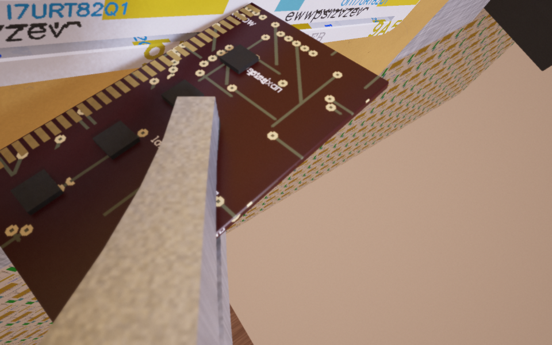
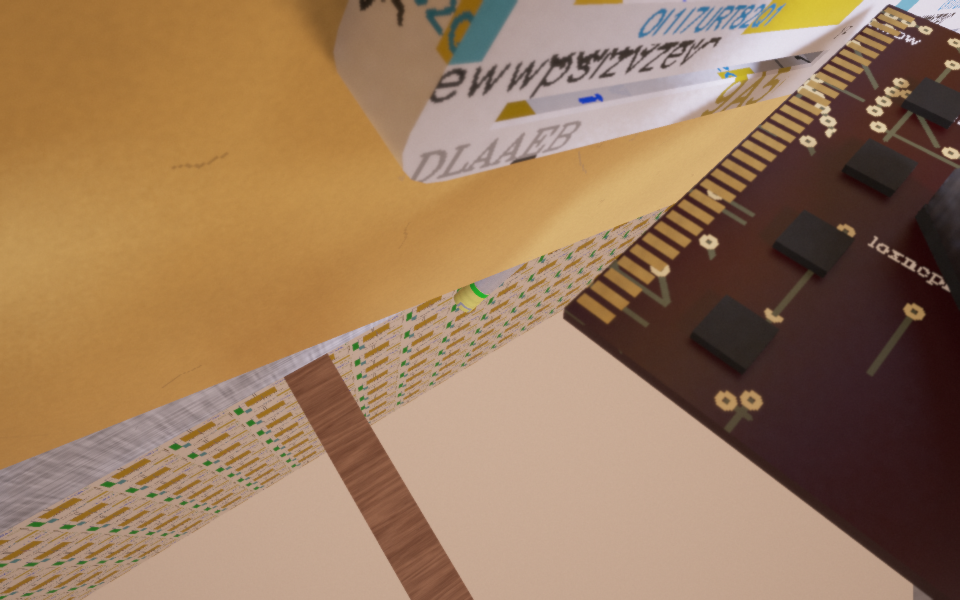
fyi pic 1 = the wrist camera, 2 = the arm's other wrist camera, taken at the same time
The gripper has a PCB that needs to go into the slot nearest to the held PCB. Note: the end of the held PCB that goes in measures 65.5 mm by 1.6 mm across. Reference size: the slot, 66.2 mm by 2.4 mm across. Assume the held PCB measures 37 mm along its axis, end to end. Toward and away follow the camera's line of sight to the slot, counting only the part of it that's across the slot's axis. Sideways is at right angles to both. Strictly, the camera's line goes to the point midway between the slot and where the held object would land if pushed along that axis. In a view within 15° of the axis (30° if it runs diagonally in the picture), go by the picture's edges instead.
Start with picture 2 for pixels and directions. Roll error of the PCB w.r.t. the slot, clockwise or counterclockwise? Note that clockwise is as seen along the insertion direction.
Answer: counterclockwise

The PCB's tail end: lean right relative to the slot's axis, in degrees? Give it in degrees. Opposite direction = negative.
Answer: 19

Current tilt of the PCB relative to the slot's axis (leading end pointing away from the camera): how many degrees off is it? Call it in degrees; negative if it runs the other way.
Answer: 3

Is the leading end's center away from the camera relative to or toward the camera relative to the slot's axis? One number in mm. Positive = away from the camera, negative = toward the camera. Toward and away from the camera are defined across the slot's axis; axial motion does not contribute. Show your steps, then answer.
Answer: Picture 2: leading end at (751, 133), slot at (704, 79)
Picture 1: leading end at (129, 77), slot at (105, 45)
Let g be the gap along the axis, d the offset away from picture 2's camera, and s the offset to the right in picture 2
s ≈ 0.1 mm
In picture 2 it looks 8.0 mm out along the axis: 0.96 g + 0.28 d = 8.0
In picture 1 it looks 0.8 mm across the axis (right is positive): 0.61 d + 0.79 s = 0.8
Solving: g = 8.0 mm, d = 1.2 mm
Final answer: 1.2
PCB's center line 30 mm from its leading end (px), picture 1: (235, 165)
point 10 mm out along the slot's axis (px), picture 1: (128, 84)
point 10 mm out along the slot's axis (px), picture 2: (761, 147)
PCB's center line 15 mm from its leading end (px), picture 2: (880, 204)
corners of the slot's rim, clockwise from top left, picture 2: (512, 105), (824, 52), (811, 64), (498, 125)
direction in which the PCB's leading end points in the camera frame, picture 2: [-0.72, -0.57, 0.39]
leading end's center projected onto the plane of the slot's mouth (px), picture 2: (707, 80)
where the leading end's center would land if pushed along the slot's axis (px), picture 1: (110, 46)

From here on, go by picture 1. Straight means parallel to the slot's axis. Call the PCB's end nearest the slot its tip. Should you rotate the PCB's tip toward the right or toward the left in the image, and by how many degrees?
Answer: Toward the right, 14°
